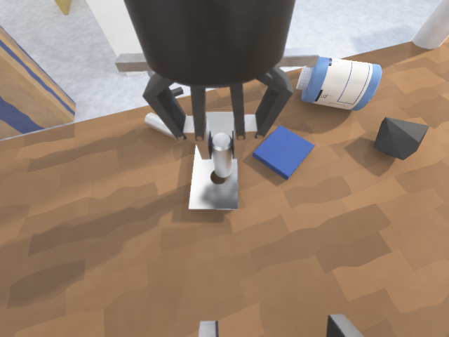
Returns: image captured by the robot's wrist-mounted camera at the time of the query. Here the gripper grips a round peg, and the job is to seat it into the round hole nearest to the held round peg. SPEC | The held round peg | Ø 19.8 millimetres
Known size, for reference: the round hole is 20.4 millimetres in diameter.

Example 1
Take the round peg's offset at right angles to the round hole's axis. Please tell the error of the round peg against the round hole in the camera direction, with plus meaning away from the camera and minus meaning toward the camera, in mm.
+4.8 mm

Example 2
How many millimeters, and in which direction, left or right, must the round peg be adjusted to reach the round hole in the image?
6.0 mm, left

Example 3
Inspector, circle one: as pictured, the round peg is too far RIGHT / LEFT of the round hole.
Right

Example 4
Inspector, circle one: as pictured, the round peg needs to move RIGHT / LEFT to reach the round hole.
Left
